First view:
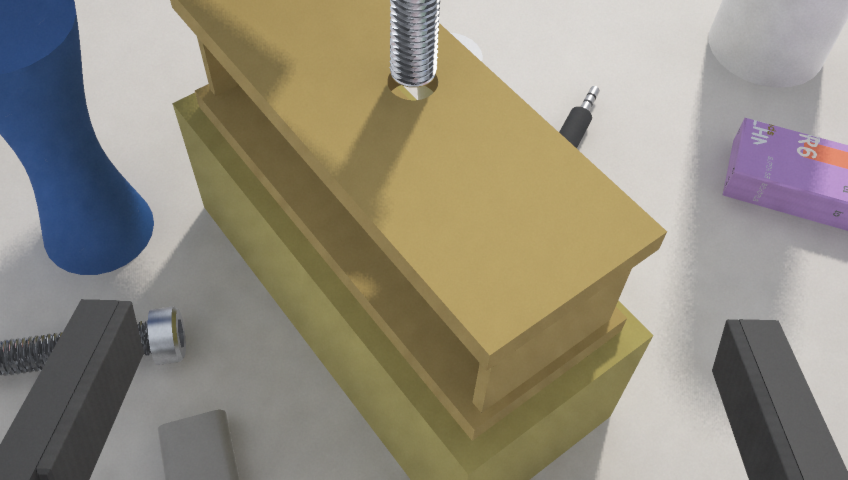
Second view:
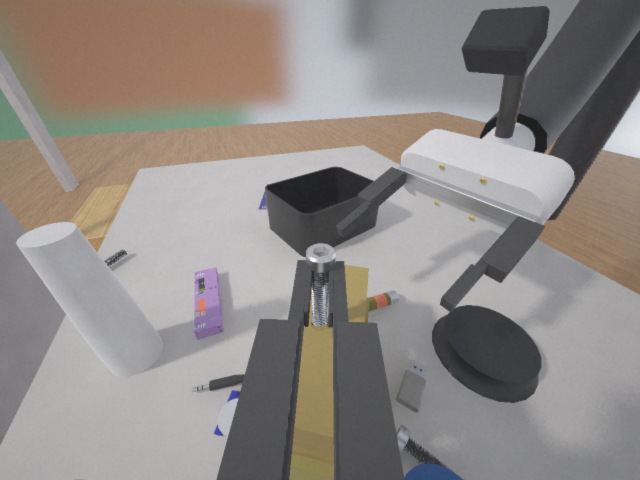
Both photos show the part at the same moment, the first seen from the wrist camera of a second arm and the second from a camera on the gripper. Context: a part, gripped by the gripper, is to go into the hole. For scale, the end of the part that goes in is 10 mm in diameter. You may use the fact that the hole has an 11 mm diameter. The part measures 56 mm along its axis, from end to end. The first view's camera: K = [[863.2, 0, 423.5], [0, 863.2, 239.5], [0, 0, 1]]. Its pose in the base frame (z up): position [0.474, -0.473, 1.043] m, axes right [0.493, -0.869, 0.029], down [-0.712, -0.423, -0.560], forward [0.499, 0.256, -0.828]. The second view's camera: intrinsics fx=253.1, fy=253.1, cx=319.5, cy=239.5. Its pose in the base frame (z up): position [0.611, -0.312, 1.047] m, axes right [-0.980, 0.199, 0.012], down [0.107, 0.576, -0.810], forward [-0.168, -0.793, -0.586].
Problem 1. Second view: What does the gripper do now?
It's lined up and straight, so guide it straight in.
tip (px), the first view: x=413, y=72
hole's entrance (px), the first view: x=412, y=81
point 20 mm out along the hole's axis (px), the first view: x=414, y=8
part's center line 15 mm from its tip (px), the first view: x=414, y=17
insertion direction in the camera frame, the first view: [-0.03, 0.56, 0.83]
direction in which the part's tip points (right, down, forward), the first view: [-0.03, 0.56, 0.83]
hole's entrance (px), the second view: x=319, y=323
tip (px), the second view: x=319, y=320
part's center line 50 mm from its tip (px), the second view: x=320, y=260
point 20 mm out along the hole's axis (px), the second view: x=320, y=302
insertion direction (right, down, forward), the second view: [-0.01, 0.81, 0.59]
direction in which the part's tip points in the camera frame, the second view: [-0.01, 0.81, 0.58]
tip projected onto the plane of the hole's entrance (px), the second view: x=319, y=323
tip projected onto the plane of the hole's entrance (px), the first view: x=412, y=81
